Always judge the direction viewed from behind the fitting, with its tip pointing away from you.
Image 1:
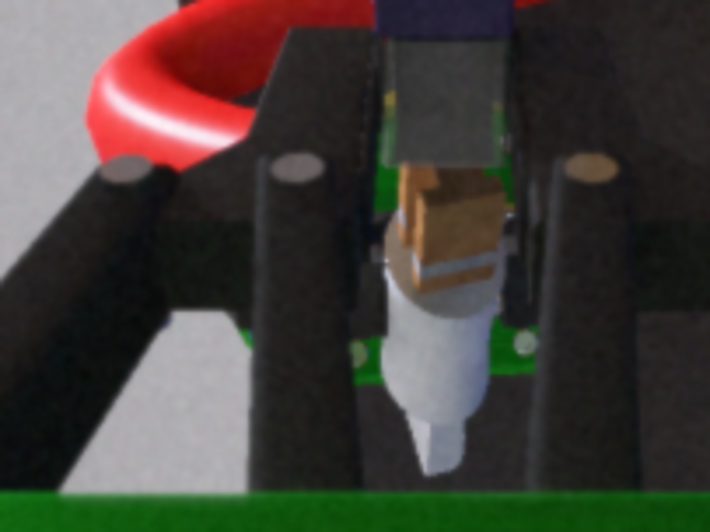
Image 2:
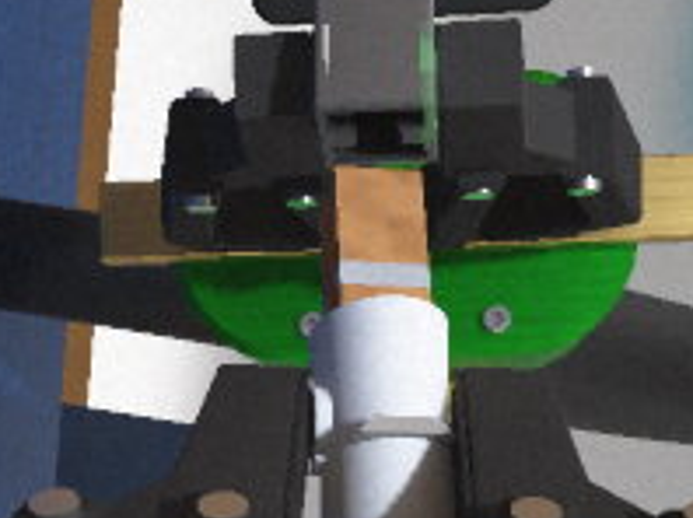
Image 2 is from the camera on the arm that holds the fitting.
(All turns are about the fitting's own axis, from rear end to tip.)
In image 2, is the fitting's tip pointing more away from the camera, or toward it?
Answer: away

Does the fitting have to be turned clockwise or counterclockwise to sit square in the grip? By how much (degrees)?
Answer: counterclockwise, 13 degrees
